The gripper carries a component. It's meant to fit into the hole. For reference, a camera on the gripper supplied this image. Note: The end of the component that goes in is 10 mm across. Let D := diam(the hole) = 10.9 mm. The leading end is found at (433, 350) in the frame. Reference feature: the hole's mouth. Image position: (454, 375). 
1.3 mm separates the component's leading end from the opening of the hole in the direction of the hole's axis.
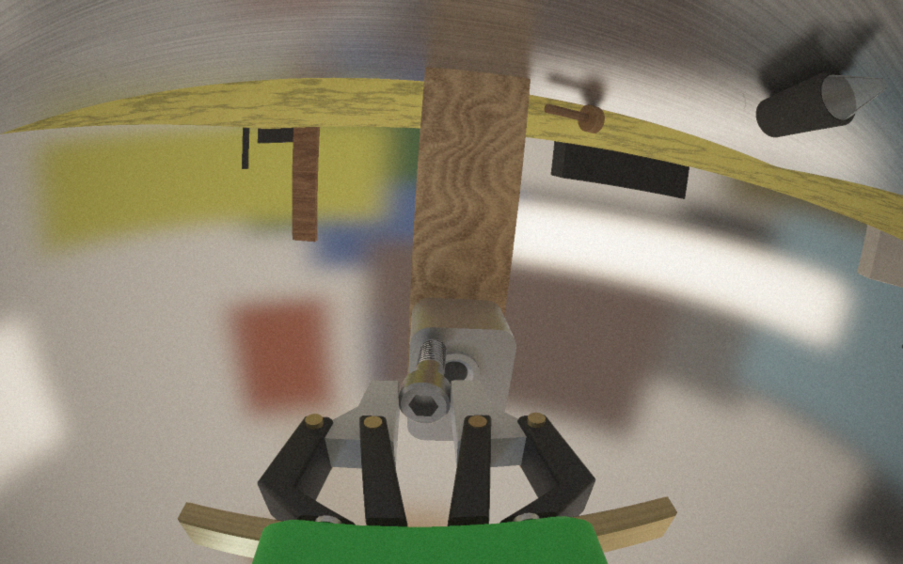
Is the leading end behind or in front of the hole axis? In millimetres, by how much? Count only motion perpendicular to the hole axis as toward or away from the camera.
13.1 mm in front

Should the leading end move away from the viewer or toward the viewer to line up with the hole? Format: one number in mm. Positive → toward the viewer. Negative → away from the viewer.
-13.1

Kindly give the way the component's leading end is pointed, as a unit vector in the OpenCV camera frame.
[0.05, -0.32, 0.95]

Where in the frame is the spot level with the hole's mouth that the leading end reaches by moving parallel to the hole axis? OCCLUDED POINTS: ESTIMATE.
(433, 348)

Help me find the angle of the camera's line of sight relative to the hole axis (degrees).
33

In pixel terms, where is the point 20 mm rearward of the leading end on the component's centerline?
(428, 379)

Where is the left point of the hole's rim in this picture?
(440, 377)

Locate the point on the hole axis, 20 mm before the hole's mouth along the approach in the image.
(458, 406)

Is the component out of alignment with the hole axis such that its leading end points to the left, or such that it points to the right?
Right

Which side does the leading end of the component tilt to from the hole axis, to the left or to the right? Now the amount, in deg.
6° right
